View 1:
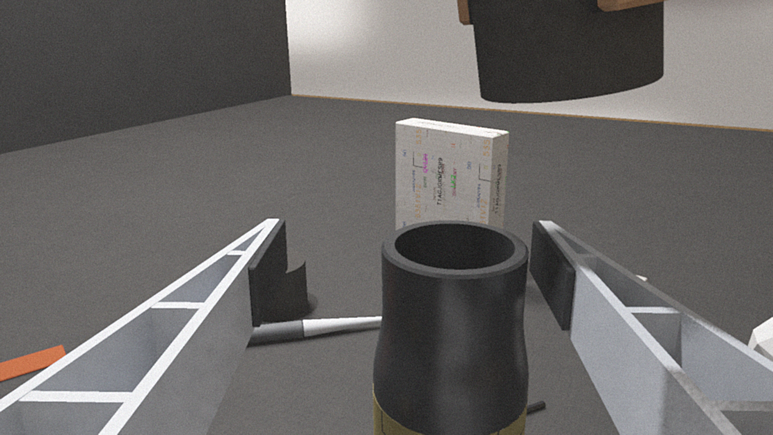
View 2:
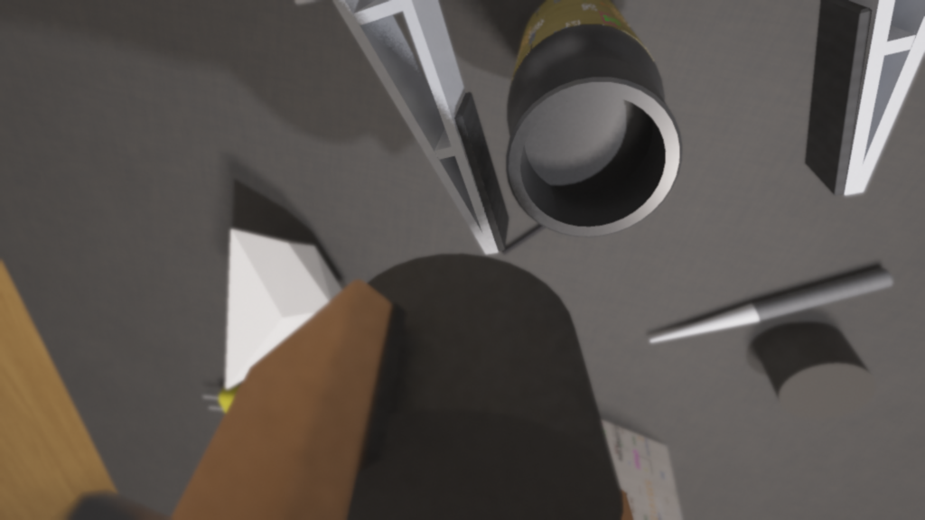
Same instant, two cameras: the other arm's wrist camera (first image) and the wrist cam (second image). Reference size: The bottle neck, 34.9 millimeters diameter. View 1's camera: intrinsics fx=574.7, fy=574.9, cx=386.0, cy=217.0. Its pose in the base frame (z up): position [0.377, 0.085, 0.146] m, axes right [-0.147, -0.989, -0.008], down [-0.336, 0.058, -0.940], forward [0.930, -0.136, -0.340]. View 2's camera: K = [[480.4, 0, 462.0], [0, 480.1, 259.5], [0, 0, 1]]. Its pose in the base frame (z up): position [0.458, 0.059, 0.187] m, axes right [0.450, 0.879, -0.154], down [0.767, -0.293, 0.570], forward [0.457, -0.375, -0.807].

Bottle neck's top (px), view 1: (454, 244)
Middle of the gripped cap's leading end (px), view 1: (567, 85)
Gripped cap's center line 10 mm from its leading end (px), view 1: (565, 41)
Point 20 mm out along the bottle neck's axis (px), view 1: (456, 162)
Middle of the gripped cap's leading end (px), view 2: (457, 352)
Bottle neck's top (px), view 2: (590, 166)
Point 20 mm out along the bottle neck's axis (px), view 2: (598, 215)
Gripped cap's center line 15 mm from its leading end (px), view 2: (455, 424)
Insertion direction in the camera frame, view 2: [0.15, -0.57, 0.81]
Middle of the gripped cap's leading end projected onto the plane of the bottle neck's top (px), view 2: (481, 242)
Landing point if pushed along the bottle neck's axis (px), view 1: (554, 225)
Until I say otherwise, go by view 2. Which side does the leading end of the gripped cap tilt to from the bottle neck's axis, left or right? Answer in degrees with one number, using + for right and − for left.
-8.4
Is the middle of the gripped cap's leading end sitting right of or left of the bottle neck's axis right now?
Left
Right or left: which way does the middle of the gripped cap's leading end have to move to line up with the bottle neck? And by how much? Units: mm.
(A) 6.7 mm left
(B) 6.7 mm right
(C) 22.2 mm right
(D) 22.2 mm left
C
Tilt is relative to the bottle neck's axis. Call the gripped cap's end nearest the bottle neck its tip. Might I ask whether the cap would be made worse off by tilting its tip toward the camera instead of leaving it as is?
No
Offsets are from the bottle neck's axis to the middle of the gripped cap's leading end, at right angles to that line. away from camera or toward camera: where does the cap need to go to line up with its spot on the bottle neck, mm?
toward camera, 20.2 mm
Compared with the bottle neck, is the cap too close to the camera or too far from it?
Too far
